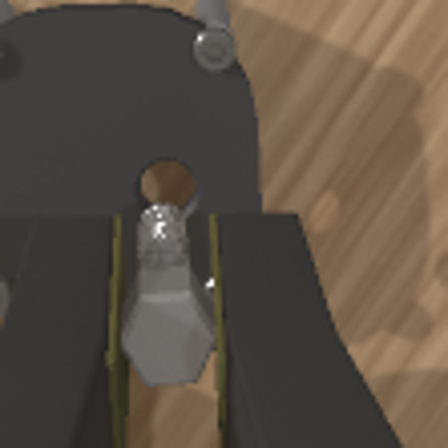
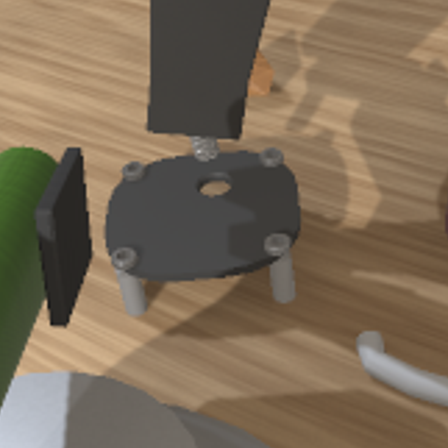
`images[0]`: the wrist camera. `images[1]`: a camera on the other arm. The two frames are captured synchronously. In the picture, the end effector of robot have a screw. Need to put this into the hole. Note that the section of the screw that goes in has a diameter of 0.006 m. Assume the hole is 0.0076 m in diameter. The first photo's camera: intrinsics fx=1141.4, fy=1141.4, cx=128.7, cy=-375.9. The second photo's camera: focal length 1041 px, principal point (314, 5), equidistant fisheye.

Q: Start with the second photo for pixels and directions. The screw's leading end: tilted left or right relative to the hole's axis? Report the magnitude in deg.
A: Can't tell exactly from this view: probably between 6 deg left and 27 deg right. I'd look again from closer, or from another side.
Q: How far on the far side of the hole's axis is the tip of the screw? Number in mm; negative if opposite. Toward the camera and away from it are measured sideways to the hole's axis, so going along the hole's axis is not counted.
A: -0.5
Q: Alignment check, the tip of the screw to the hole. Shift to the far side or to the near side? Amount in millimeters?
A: Far side, 0.5 mm
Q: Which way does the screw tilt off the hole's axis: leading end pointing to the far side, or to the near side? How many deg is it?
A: Hard to tell from this view: probably between 24 deg to the near side and 8 deg to the far side. A closer look or another angle would help.
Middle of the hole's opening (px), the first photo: (167, 190)
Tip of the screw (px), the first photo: (162, 225)
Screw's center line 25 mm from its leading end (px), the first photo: (168, 333)
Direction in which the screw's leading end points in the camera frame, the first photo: [0.00, 0.07, 1.00]
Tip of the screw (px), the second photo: (207, 153)
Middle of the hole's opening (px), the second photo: (214, 183)
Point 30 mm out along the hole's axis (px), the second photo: (196, 74)
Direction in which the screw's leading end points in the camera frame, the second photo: [0.17, 0.89, 0.43]
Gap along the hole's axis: 9.4 mm
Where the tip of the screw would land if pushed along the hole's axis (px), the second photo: (212, 185)
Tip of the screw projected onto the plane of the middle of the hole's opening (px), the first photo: (163, 188)
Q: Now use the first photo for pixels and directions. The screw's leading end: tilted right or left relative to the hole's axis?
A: Left
